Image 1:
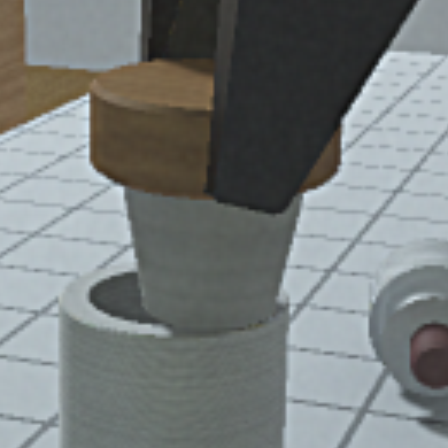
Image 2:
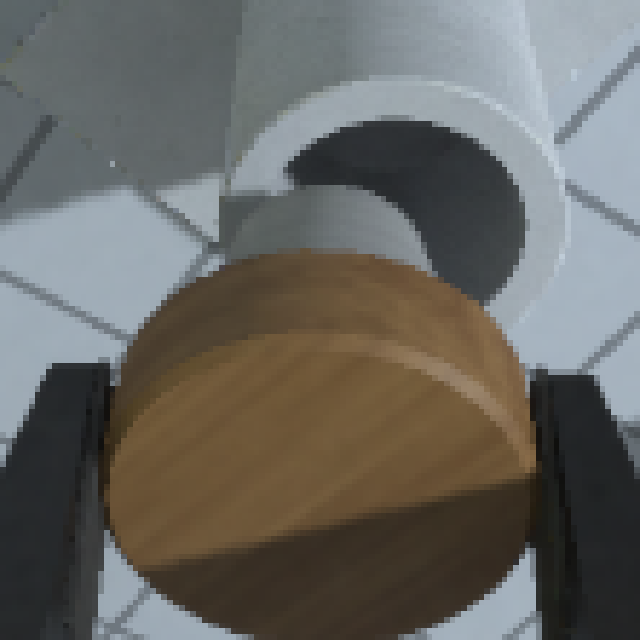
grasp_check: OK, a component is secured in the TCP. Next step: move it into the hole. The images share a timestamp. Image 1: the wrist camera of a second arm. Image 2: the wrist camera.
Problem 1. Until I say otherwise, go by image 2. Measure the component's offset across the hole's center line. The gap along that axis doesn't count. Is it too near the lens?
No
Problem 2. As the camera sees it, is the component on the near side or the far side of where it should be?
the far side
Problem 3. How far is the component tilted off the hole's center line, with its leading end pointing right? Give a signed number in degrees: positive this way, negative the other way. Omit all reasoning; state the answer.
1
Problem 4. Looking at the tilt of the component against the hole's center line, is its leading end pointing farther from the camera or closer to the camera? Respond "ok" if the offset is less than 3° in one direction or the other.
ok
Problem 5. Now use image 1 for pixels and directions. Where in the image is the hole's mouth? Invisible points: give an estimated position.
(175,295)
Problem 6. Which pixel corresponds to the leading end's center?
(209,305)
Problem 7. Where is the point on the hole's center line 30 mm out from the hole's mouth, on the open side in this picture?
(178,113)
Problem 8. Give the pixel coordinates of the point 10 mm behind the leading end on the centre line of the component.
(211,245)
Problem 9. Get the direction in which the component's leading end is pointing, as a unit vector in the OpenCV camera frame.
[-0.04, 0.97, 0.24]
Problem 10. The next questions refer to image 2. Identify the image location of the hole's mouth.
(392,233)
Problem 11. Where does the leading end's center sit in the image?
(327,264)
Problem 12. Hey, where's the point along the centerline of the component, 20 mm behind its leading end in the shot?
(322,389)
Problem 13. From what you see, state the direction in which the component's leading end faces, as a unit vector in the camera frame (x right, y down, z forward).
[0.04, -0.58, 0.82]
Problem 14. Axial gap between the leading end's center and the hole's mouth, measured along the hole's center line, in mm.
0.3 mm
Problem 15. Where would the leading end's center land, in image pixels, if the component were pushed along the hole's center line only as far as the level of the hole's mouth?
(327,262)
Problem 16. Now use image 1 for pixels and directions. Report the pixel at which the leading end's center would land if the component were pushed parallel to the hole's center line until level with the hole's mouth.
(209,307)
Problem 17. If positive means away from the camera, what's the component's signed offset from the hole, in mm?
-5.6 mm
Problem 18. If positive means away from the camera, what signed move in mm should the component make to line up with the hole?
+5.6 mm
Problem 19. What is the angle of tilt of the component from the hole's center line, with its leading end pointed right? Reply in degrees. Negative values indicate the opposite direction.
-1
